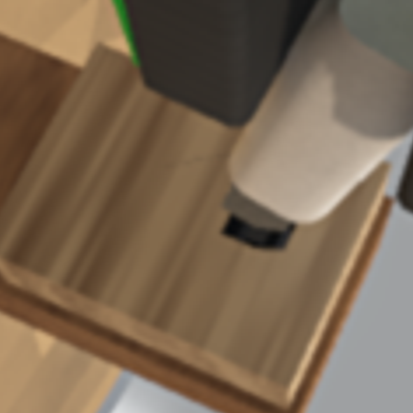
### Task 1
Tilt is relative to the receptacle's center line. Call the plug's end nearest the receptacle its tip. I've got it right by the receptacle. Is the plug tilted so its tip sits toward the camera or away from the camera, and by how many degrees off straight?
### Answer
Tip away from the camera, 6°
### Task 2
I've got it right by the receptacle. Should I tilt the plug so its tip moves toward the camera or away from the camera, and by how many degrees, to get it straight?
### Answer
Tip toward the camera, 6°
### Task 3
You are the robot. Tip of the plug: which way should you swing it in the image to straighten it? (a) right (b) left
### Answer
a
